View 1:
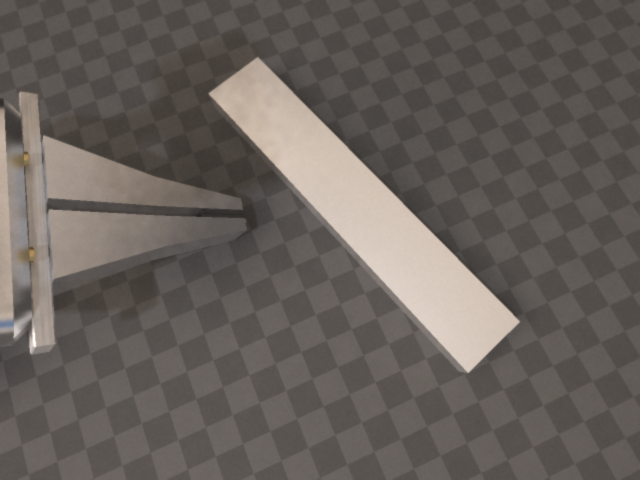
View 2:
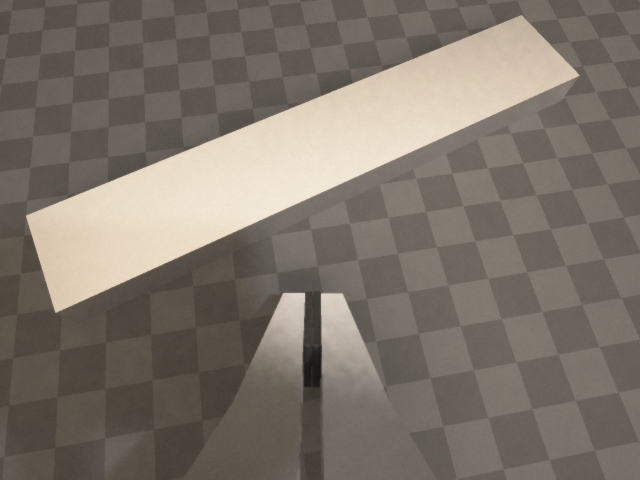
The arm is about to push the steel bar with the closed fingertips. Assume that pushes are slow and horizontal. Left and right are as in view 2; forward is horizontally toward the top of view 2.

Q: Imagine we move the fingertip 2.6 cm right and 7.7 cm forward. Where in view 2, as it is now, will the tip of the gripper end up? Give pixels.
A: [390, 91]

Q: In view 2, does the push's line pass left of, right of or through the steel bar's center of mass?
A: Right of it

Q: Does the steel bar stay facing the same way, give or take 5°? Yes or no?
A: No
